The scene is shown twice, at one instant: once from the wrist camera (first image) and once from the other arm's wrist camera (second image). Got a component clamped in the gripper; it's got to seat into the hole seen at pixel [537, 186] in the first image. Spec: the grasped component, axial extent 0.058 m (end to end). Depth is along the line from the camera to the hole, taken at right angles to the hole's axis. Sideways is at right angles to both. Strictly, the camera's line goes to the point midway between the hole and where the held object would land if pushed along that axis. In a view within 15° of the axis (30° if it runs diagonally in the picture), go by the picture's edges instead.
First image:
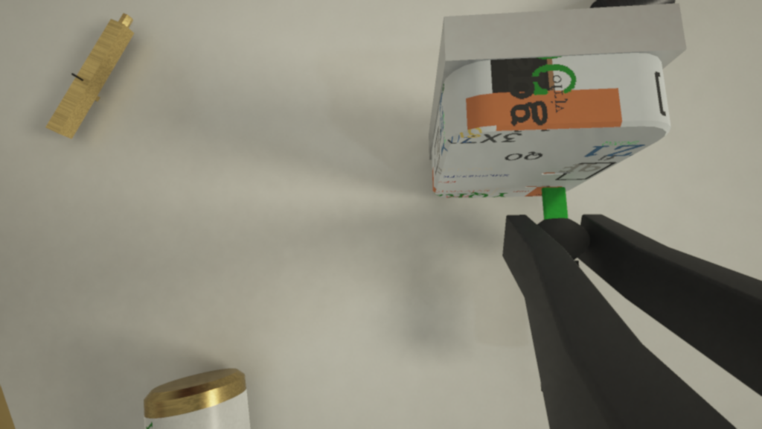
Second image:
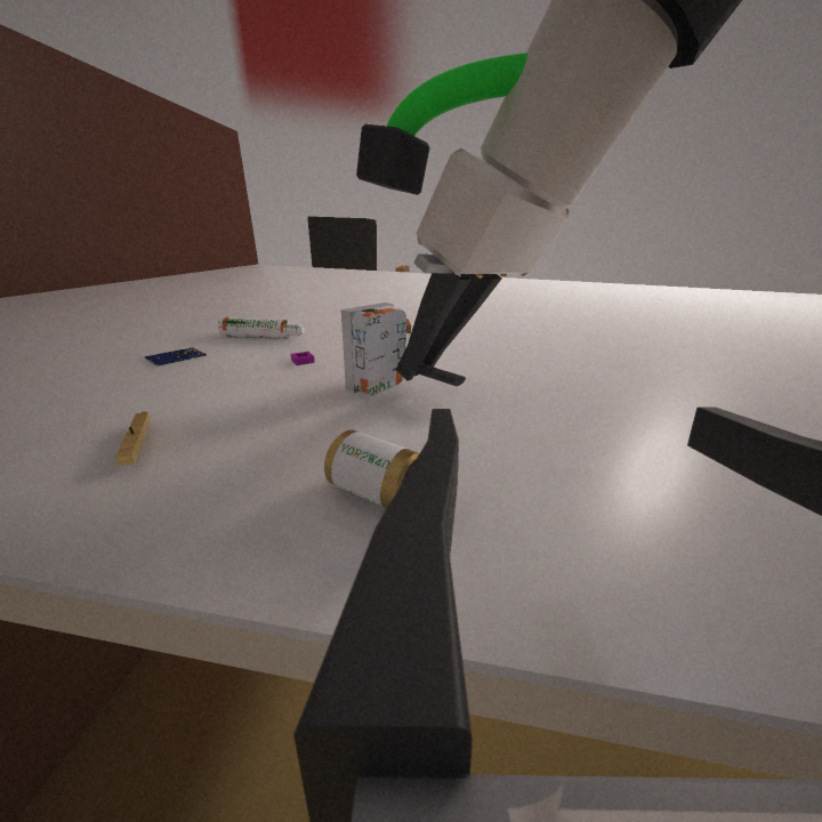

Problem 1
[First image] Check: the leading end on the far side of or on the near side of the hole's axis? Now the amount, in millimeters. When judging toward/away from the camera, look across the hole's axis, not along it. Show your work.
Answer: The first image: leading end at (553, 187), hole at (537, 186)
The second image: leading end at (399, 362), hole at (395, 369)
Let g be the gap along the axis, d the offset away from the first image's camera, and s the offset to the right in the first image
s ≈ 4.5 mm
In the first image it looks 0.7 mm out along the axis: 0.97 g + 0.22 d = 0.7
In the second image it looks -6.2 mm across the axis (down is positive): 0.68 d - 0.73 s = -6.2
Solving: g = 1.7 mm, d = -4.3 mm
Answer: Near side, 4.3 mm
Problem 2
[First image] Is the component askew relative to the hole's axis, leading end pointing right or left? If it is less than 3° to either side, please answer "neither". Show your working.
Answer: Leading end at (553, 187)
10 mm back along its center line: (556, 220)
If it were straight, that would be at (556, 220)
The difference has a component of 0.0 px right
At about 3.67 px/mm, that's 0.0 / 3.67 = 0.0 mm
Its tail end leans asin(0.0 / 10) = 0° that way
Answer: neither
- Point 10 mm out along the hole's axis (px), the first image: (540, 217)
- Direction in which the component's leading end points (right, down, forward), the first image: [0.00, -0.99, 0.17]
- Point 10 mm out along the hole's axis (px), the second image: (405, 372)
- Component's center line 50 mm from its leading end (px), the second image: (450, 378)
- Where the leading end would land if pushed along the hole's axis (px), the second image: (398, 361)
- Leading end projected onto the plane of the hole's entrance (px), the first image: (552, 182)
